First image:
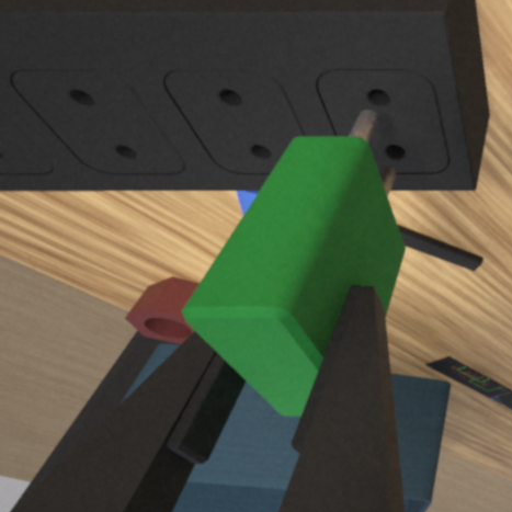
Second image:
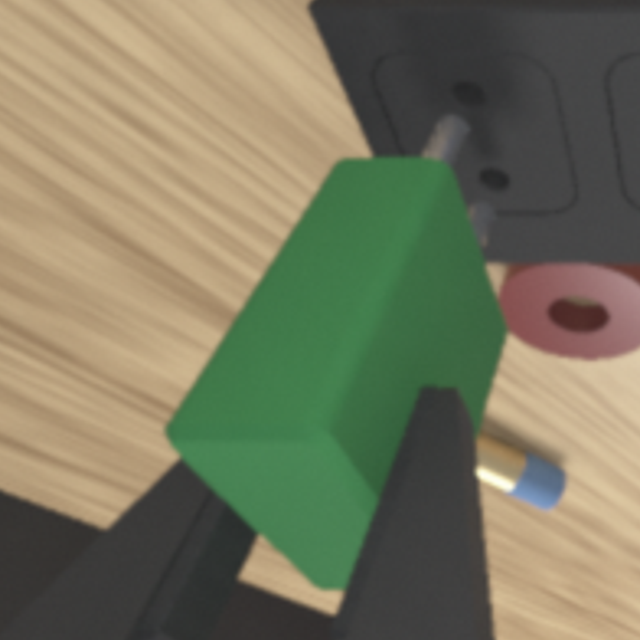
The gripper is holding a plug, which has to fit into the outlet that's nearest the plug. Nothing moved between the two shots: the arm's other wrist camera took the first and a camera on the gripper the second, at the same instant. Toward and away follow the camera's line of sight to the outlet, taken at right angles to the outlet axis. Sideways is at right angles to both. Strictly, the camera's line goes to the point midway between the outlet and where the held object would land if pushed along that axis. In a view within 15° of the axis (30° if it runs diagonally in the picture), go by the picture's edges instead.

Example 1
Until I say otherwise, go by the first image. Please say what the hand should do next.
It's lined up and straight, so push it straight in.
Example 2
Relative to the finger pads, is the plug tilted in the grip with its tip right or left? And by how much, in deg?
0 degrees
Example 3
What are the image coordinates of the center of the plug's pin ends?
[379, 144]
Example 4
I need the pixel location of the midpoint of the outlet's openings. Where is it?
[387, 126]
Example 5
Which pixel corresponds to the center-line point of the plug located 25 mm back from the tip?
[344, 226]
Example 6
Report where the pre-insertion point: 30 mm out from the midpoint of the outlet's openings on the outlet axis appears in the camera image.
[346, 220]
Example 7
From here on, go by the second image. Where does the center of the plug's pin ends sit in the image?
[469, 168]
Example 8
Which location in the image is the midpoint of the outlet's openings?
[481, 140]
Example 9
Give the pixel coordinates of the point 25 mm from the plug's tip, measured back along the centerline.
[414, 297]
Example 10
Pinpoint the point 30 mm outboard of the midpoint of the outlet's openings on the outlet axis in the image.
[419, 286]
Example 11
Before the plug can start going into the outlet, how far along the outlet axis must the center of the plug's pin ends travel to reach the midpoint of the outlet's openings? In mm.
6.7 mm
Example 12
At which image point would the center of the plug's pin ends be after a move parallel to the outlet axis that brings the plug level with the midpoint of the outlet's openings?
[481, 140]
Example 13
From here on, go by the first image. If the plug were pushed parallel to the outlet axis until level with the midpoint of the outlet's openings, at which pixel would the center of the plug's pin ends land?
[387, 126]
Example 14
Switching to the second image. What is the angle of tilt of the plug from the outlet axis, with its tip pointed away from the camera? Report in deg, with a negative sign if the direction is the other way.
0
